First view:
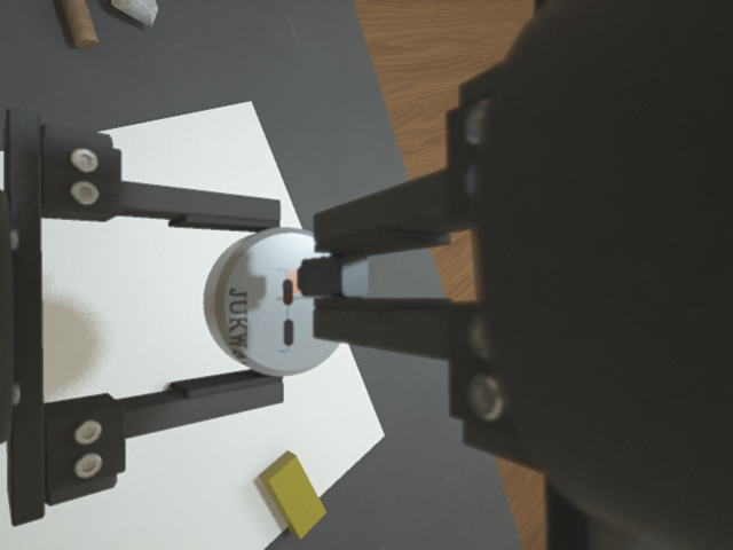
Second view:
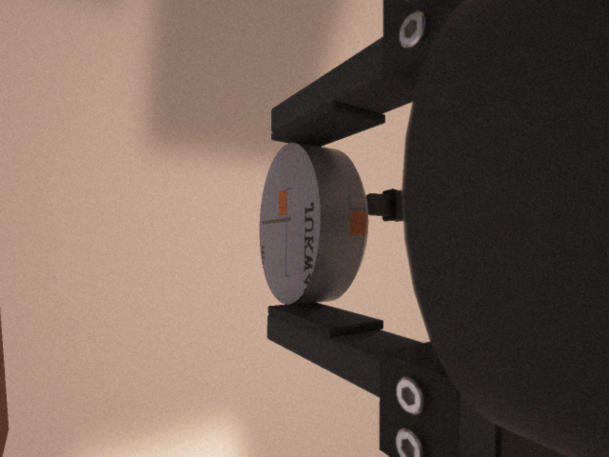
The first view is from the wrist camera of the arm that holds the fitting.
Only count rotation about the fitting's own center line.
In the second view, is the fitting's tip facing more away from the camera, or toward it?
toward

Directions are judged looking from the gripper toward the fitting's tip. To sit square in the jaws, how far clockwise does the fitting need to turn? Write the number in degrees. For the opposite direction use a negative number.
0
